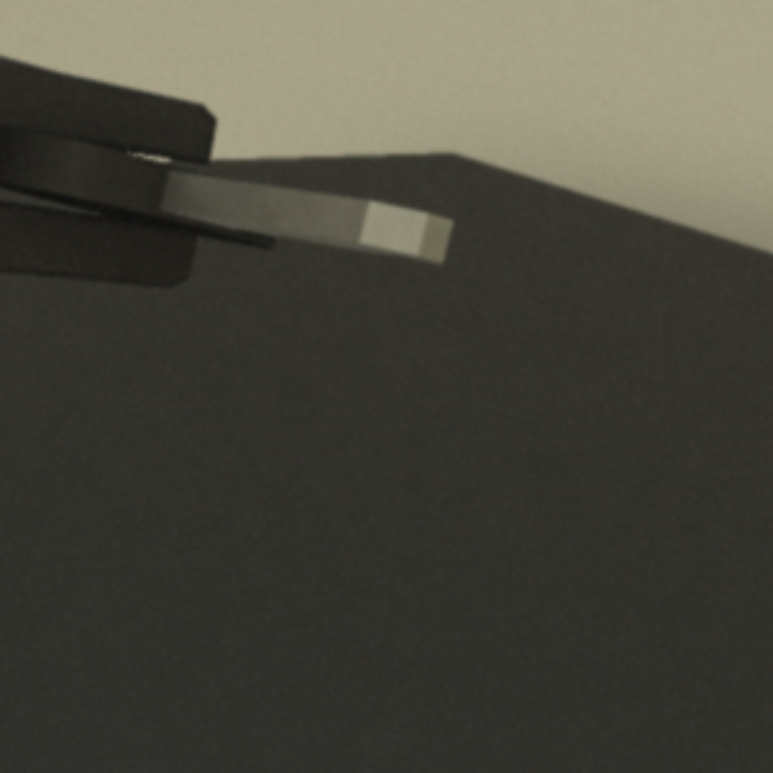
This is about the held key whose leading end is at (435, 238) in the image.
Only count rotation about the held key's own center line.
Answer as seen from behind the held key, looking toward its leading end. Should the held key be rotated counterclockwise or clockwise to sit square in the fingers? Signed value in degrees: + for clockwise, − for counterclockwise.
6
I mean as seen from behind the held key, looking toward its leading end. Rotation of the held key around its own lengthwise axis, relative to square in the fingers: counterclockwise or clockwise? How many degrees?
6° counterclockwise
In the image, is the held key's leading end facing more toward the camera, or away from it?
Toward
